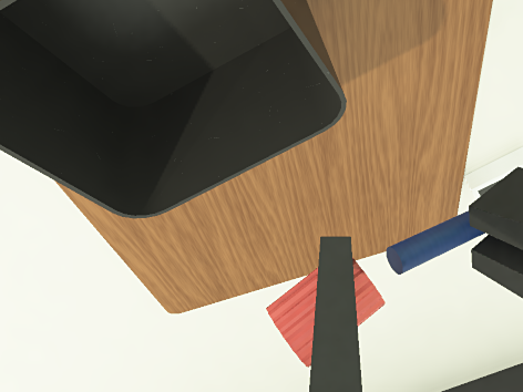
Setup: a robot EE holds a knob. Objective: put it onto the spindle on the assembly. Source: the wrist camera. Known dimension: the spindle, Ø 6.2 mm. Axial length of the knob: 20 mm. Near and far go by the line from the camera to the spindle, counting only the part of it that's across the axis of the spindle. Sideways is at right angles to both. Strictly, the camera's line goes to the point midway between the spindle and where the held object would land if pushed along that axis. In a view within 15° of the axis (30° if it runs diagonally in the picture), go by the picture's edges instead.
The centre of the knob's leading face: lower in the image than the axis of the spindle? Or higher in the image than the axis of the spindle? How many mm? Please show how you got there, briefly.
Leading end at (363, 275), spindle at (394, 260)
Gap along the axis ≈ 7.7 mm
Pushed straight on, it lands at (394, 261)
Its miss has a component of 0.2 px toward the bottom of the picture
Scale that way ≈ 4.87 px/mm
Offset = 0.2 / 4.87 = 0.0 mm
So: 0.0 mm

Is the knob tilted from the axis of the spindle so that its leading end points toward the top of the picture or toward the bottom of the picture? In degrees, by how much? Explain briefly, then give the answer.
Leading end at (363, 275)
10 mm back along its center line: (325, 306)
If it were straight, that would be at (321, 295)
The difference has a component of 11.8 px toward the bottom of the picture
At about 5.15 px/mm, that's 11.8 / 5.15 = 2.3 mm
Its back end leans asin(2.3 / 10) = 13° that way, so its leading end points toward the top of the picture
So: 13° up

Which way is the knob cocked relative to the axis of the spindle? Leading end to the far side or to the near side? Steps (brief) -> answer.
If it were straight, the knob would be seen about 68° from end-on
It's seen about 85° from end-on
Its back end leans 85 - 68 = 17° to the far side, so its leading end points to the near side
So: Near side
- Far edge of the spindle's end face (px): (388, 263)
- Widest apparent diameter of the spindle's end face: 30 px
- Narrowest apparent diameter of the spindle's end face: 12 px
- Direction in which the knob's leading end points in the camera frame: [0.79, -0.58, 0.19]
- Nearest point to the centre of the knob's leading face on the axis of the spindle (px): (363, 275)
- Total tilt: 21°
